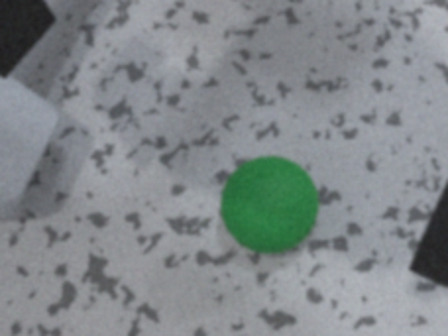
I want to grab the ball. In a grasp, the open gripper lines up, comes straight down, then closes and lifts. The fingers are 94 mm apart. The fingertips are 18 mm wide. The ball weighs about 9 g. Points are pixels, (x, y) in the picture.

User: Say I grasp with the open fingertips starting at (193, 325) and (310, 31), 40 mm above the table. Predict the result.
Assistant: The fingers miss it, and close on air.
